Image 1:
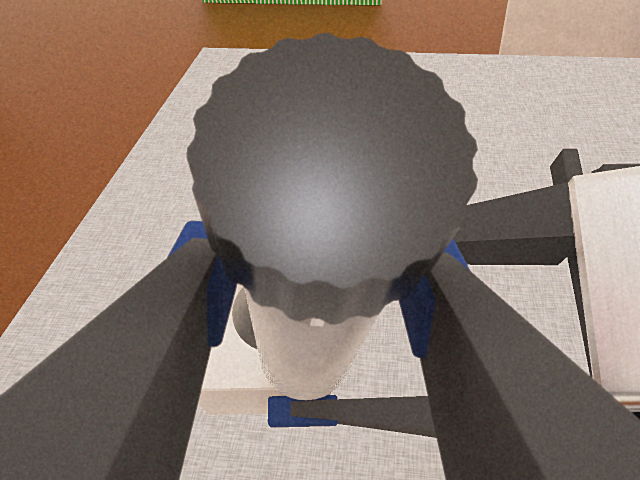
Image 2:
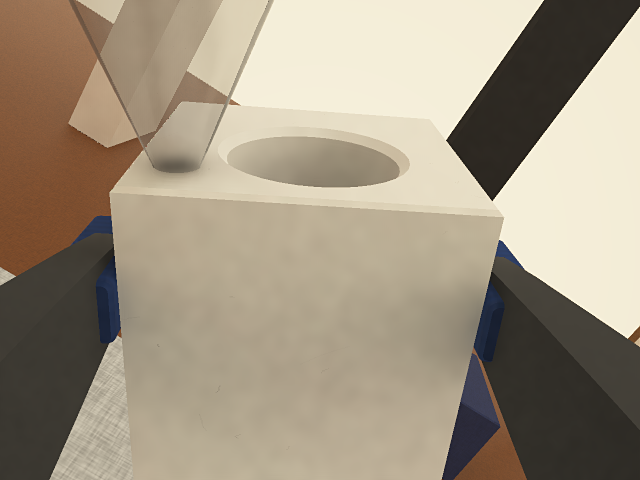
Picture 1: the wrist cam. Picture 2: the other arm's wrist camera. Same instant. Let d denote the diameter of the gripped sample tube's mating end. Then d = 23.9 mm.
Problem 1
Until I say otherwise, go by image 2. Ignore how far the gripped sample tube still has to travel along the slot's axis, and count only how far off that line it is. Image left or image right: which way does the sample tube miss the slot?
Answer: Image left

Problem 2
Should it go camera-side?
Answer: No.

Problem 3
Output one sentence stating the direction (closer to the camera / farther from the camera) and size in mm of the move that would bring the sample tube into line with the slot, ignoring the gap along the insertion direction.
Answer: Move it 8 mm farther from the camera.

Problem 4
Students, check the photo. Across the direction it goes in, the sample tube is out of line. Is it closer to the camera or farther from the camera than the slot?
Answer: Closer
